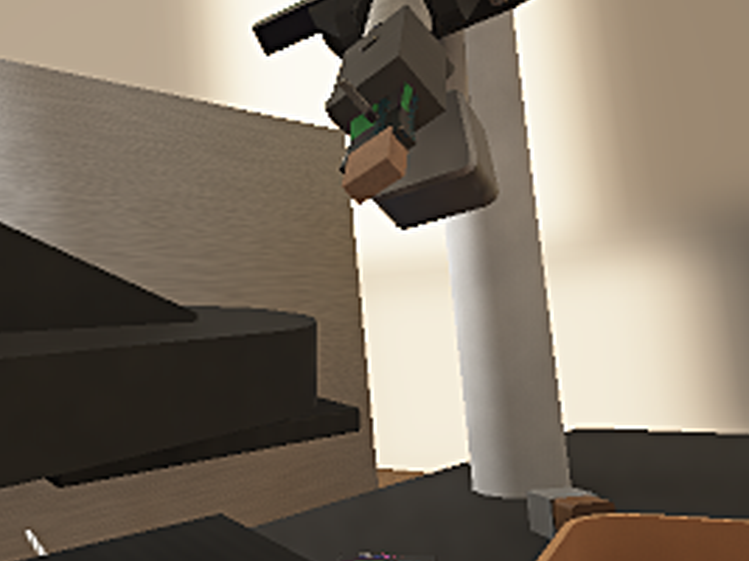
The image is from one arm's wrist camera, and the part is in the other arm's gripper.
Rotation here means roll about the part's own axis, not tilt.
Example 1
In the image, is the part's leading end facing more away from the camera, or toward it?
Toward
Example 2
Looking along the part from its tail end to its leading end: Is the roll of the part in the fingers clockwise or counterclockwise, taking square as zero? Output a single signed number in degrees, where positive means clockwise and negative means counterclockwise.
+15
